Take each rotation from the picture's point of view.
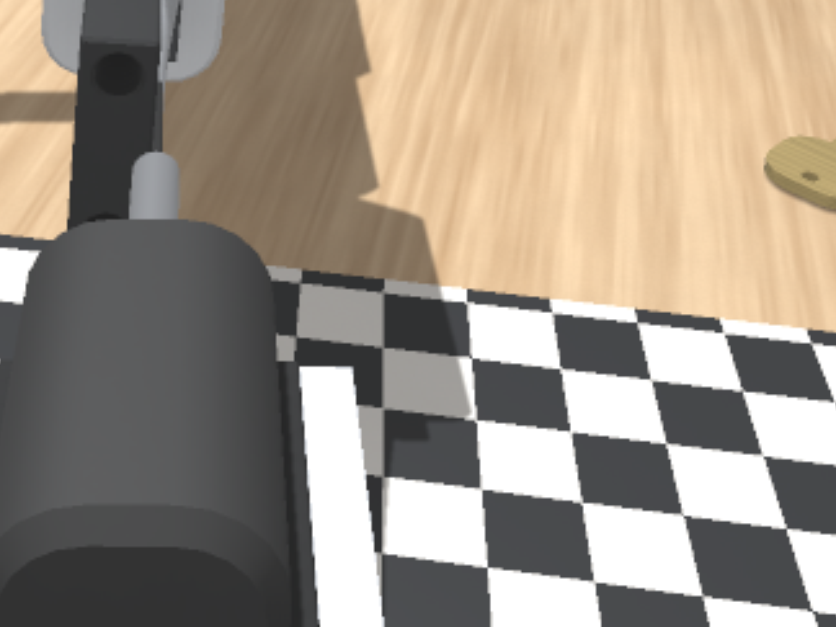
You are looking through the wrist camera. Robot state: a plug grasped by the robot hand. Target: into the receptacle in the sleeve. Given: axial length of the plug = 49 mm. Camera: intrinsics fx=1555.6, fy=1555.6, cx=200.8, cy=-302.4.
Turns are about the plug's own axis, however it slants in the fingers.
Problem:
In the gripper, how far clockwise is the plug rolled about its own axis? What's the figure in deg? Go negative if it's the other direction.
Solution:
0
